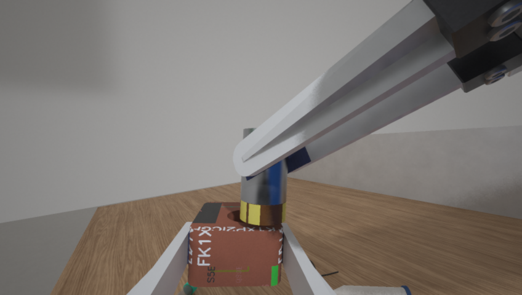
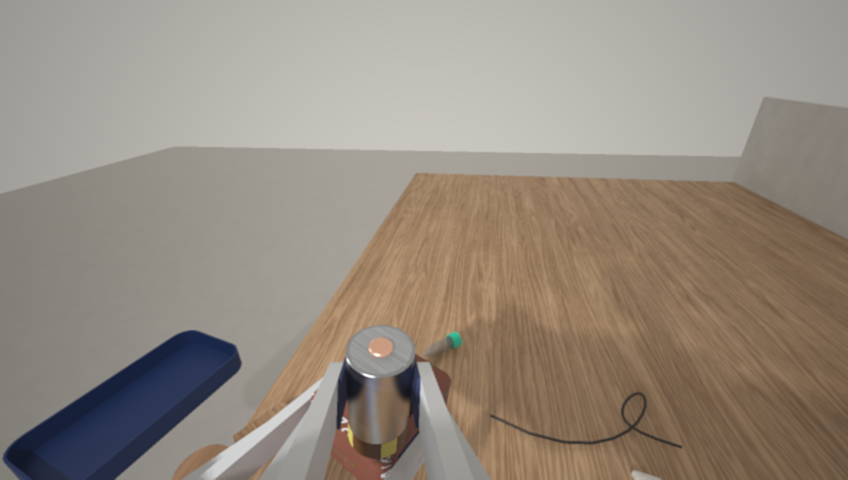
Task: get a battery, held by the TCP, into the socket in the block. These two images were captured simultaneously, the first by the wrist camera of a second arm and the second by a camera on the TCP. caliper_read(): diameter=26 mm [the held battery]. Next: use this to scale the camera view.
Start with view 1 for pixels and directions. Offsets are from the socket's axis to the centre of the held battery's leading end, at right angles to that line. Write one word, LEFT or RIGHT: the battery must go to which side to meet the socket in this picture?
LEFT

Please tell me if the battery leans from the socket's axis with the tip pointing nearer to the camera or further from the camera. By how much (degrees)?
0°

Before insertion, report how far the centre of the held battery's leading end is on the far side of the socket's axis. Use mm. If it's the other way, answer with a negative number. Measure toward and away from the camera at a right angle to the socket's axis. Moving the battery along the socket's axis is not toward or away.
-15.6

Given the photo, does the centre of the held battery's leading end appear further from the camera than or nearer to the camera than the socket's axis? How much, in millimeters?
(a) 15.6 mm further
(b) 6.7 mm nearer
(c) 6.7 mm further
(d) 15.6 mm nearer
d

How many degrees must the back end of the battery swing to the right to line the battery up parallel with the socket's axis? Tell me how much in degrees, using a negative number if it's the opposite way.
0
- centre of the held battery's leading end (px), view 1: x=262, y=217
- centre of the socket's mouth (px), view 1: x=248, y=215
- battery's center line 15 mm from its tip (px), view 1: x=263, y=191
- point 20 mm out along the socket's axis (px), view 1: x=249, y=184
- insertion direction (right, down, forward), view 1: [-0.04, 1.00, 0.00]
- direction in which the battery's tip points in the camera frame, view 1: [-0.04, 1.00, 0.00]
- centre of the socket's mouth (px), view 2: x=388, y=401
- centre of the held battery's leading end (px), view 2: x=378, y=429
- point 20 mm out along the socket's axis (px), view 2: x=390, y=373
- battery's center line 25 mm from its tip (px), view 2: x=379, y=392
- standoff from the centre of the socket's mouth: 4.0 mm
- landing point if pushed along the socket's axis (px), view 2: x=377, y=434
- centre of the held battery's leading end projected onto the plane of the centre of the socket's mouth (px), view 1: x=262, y=224
